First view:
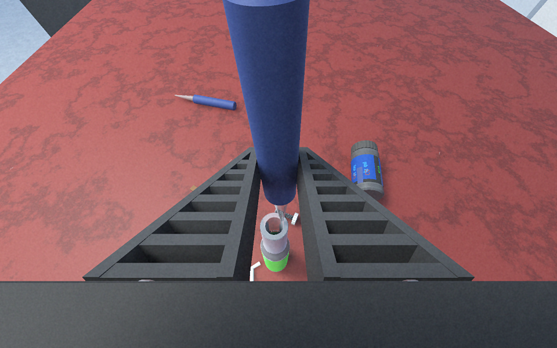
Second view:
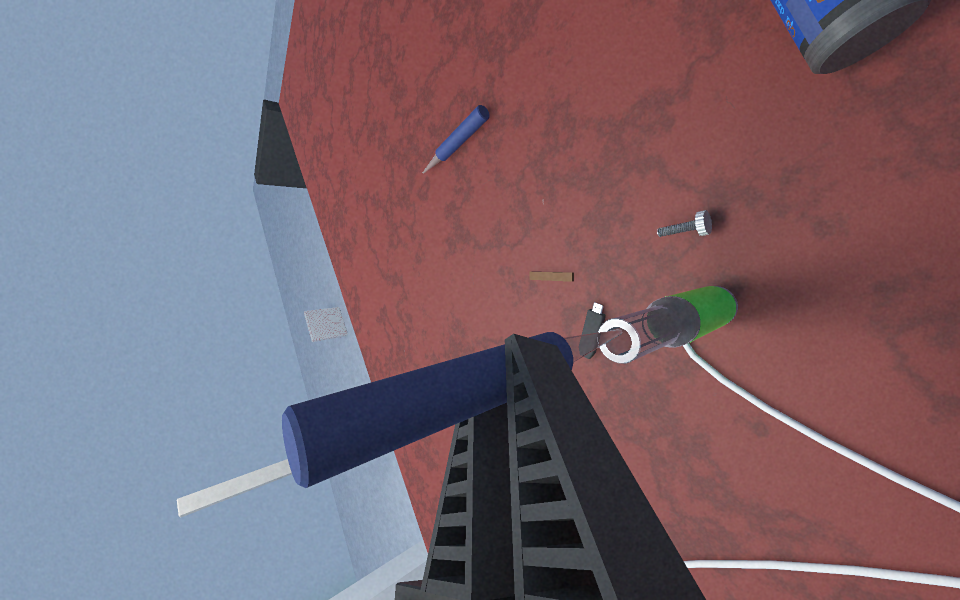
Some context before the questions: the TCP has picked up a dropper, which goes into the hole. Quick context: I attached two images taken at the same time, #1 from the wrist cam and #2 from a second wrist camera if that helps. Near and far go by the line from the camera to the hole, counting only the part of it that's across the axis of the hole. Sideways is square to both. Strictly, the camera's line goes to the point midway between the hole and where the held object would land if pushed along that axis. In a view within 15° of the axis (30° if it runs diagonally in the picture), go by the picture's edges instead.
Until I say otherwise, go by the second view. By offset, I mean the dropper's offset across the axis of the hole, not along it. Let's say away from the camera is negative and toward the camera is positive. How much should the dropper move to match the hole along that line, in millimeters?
-5 mm

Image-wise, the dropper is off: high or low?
High

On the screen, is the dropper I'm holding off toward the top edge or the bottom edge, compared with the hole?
top

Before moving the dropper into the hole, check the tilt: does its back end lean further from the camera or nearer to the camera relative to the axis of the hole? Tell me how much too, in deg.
Further, 2°

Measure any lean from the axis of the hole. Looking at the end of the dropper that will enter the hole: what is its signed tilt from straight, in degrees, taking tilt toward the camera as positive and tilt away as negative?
2°
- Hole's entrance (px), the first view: [274, 225]
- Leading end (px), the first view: [282, 219]
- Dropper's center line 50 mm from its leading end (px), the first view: [279, 179]
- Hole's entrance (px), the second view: [617, 341]
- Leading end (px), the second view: [620, 331]
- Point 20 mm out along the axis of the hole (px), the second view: [589, 351]
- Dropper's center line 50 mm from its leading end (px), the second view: [530, 363]
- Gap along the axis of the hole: 0.004 m
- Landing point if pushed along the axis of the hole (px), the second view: [624, 330]
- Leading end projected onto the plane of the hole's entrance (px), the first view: [282, 221]

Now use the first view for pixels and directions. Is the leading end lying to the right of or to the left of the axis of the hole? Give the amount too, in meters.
Right, 0.005 m
